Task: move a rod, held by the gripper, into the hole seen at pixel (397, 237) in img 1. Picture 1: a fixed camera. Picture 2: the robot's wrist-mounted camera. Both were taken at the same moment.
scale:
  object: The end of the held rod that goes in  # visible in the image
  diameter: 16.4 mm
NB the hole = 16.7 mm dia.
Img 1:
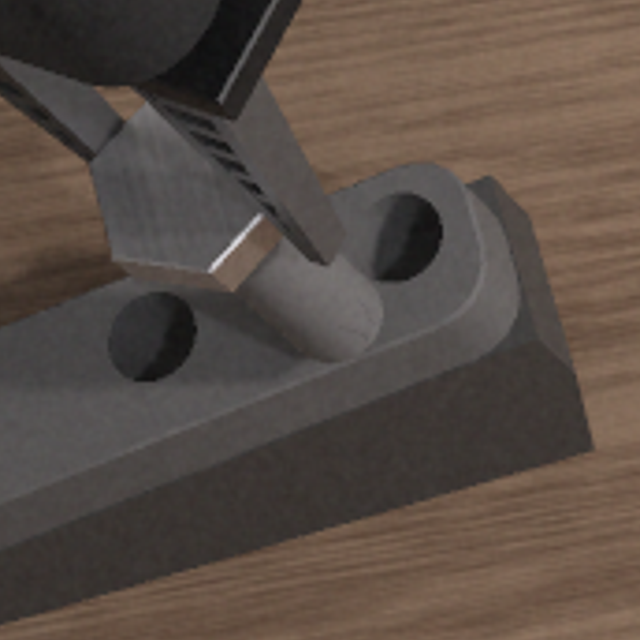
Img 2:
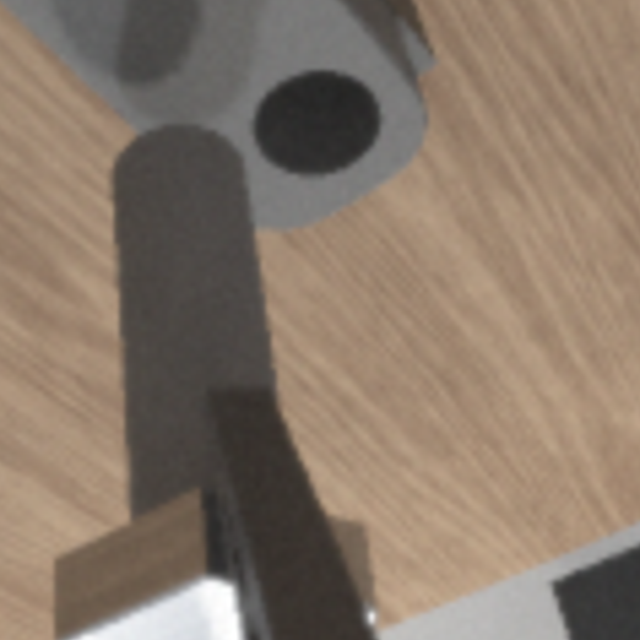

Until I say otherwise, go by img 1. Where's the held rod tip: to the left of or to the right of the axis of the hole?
Left
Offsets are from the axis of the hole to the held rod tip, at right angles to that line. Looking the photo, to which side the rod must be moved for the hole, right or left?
Right
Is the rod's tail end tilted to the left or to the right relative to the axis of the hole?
Right
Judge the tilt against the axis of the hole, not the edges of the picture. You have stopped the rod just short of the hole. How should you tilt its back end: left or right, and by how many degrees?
Left, 3°
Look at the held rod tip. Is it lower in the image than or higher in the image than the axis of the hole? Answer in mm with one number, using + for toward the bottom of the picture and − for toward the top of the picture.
17.4
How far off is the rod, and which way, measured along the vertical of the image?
17.4 mm toward the bottom
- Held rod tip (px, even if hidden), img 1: (340, 321)
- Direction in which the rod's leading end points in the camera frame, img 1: [0.19, 0.34, 0.92]
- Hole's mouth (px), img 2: (317, 124)
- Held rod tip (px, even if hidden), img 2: (177, 165)
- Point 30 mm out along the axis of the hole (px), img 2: (355, 283)
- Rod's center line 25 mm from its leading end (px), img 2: (192, 312)
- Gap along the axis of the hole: 7.8 mm
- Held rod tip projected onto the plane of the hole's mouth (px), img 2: (172, 128)
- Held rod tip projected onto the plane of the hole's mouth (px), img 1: (357, 335)
